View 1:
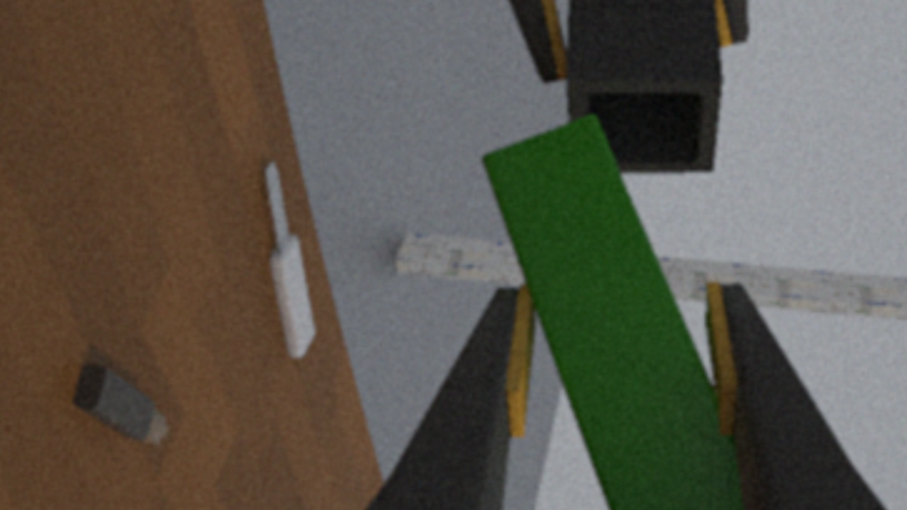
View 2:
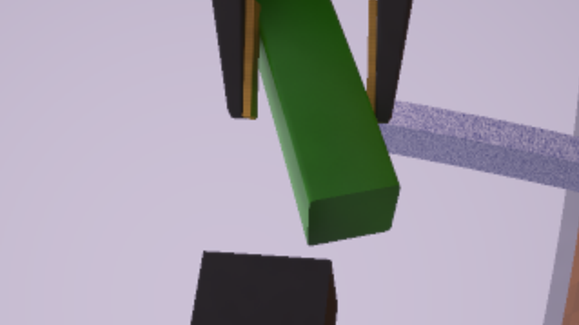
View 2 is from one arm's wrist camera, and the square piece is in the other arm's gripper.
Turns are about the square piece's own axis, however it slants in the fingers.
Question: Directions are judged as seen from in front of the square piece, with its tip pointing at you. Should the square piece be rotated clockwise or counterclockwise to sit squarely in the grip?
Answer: Counterclockwise
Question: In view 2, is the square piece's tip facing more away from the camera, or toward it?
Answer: Toward
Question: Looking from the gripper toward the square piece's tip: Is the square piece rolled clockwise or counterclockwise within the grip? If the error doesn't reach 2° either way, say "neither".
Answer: Counterclockwise
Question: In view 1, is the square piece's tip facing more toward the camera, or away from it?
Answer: Away
